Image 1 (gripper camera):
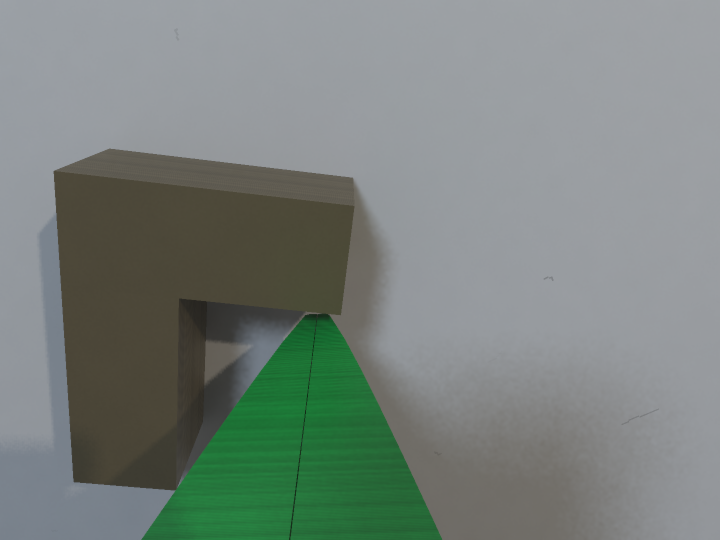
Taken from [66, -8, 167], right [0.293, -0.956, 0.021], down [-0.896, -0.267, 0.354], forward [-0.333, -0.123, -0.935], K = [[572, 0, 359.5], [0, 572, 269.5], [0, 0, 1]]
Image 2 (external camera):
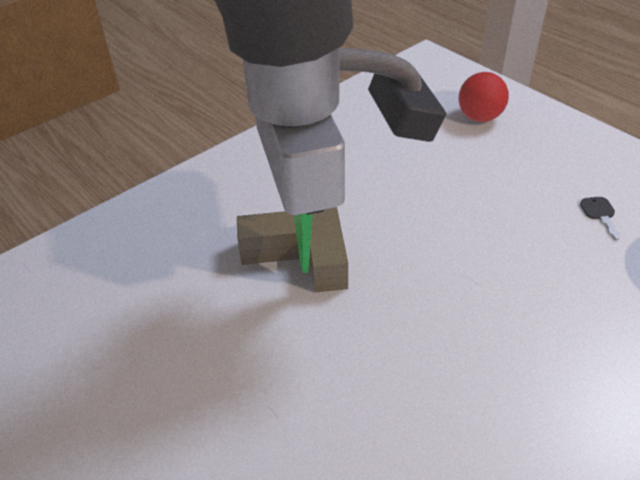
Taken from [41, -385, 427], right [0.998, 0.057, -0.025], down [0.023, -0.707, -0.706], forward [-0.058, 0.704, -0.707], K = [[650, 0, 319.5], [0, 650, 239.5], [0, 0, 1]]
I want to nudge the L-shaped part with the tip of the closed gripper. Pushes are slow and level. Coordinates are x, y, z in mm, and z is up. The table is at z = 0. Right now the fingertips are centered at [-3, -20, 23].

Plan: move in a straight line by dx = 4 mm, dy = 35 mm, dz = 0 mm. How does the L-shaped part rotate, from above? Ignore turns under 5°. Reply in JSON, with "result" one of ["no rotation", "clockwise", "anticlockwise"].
{"result": "anticlockwise"}

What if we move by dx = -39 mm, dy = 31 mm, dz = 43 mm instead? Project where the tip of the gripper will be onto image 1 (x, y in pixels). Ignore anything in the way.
[128, 519]

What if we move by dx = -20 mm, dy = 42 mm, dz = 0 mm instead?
[156, 342]

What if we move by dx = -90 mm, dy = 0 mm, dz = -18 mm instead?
[253, 514]

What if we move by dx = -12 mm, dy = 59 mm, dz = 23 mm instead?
[59, 344]
